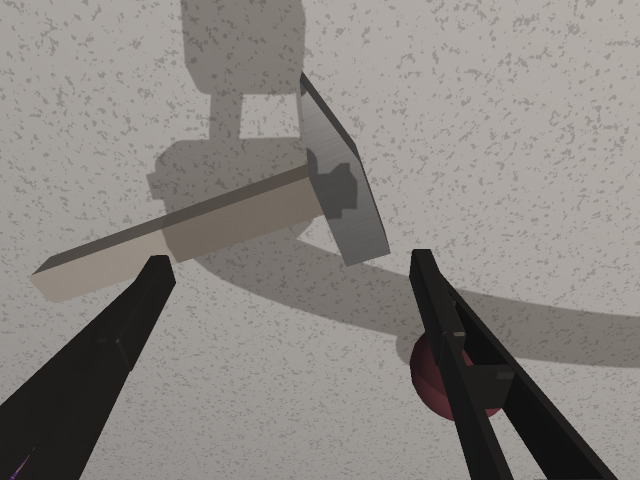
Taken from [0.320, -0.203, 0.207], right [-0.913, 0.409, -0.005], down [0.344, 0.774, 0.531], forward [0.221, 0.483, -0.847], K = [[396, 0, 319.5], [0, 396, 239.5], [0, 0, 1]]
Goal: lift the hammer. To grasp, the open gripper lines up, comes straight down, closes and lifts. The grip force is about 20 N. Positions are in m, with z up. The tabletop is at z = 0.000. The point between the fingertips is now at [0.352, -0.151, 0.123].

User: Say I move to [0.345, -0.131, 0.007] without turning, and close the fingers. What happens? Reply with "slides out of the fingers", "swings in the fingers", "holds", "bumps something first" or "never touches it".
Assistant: holds

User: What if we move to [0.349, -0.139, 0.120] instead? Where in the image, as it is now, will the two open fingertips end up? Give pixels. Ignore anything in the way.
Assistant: [210, 289] and [432, 284]

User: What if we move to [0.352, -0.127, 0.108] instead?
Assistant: [231, 297] and [423, 292]

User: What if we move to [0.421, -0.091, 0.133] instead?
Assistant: [102, 475] and [277, 473]
